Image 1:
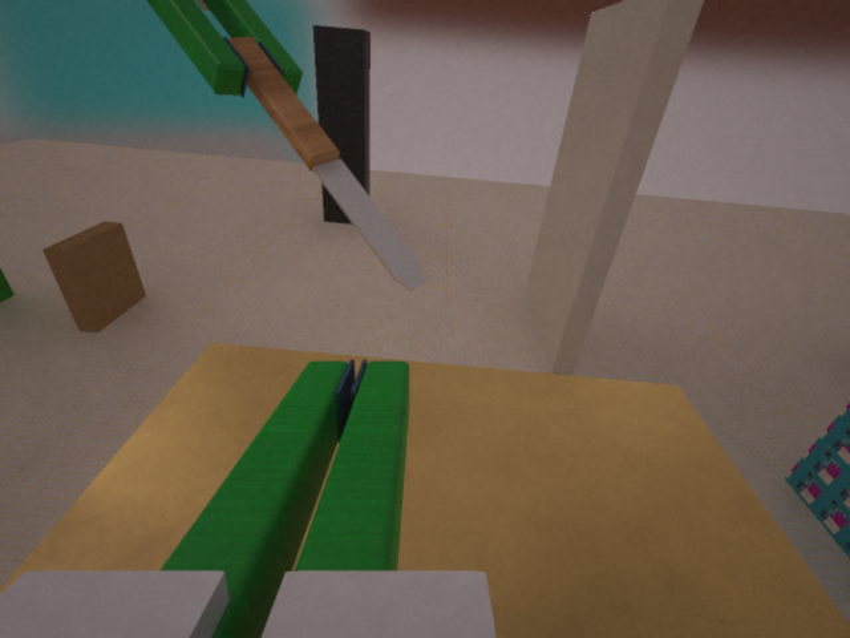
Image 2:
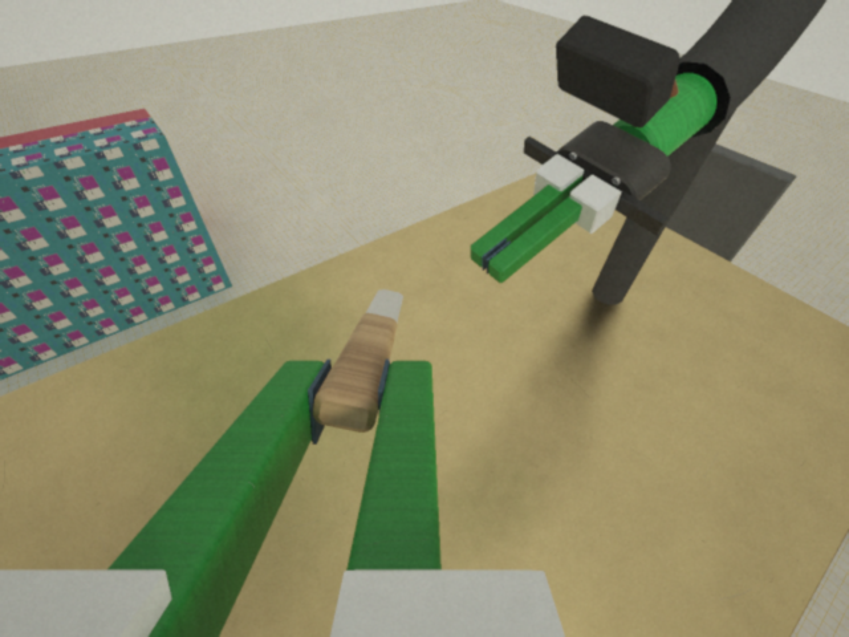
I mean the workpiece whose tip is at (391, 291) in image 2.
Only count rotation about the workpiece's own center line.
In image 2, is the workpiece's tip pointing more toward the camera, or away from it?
away
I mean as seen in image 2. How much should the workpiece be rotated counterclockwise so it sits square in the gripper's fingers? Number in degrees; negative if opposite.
13
